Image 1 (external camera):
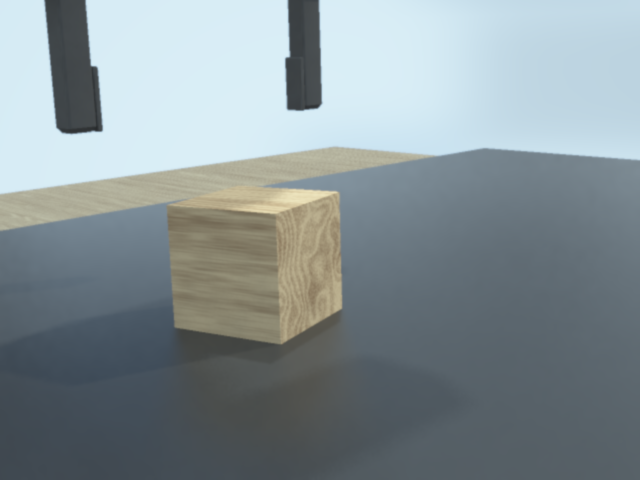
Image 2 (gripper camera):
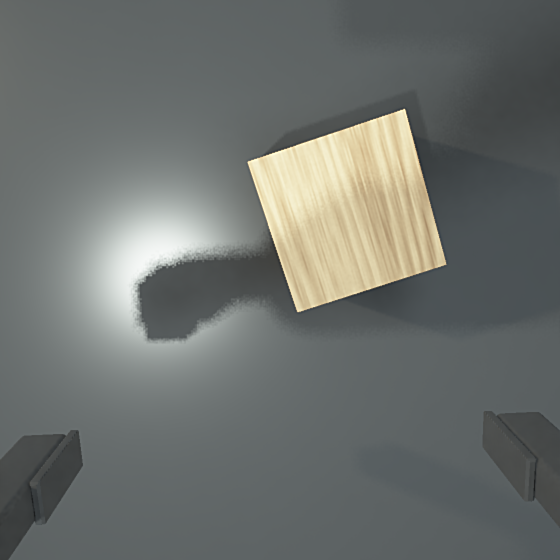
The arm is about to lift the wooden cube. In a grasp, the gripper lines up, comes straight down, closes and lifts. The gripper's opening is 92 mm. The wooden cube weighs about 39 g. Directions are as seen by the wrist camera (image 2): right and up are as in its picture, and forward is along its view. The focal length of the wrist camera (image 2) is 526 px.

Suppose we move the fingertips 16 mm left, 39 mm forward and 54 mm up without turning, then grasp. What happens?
A finger hits the wooden cube on the way in.

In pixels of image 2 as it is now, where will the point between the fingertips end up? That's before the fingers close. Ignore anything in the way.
[227, 220]
